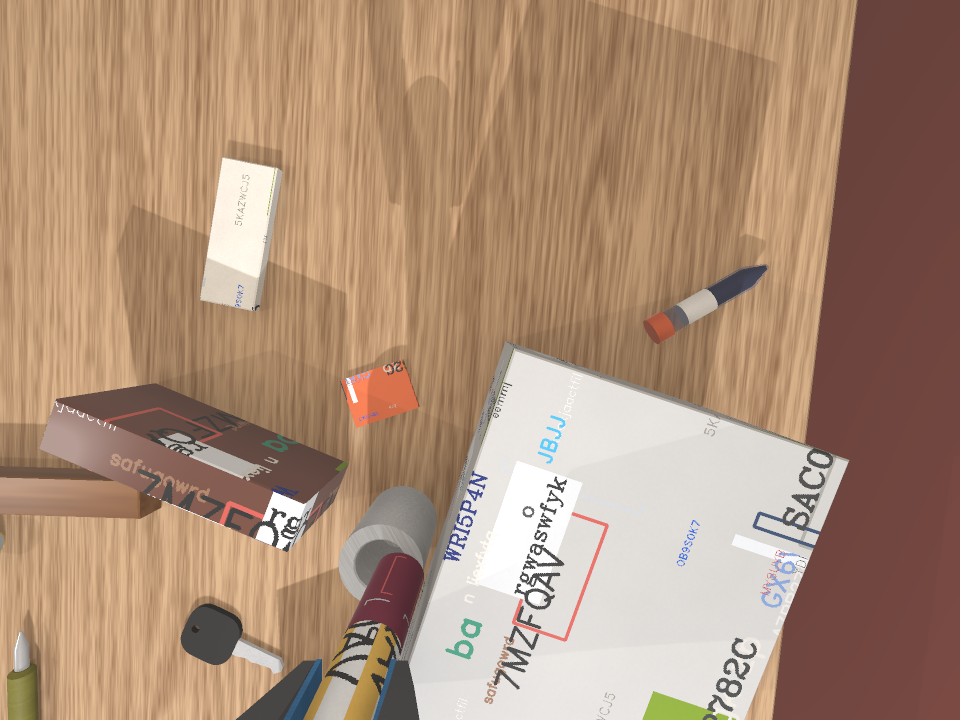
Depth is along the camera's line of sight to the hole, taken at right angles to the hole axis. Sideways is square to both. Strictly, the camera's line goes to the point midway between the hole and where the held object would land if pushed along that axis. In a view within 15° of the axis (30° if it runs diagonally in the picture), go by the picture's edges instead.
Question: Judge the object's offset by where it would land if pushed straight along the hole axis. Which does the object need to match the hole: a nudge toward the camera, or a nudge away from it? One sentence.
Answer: It needs a nudge away from the camera.
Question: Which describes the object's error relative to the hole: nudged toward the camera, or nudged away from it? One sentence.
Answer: It's nudged toward the camera.
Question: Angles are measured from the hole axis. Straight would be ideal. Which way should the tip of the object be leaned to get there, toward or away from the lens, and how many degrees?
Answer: Away from the lens, 9°
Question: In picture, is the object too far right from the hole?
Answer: Yes
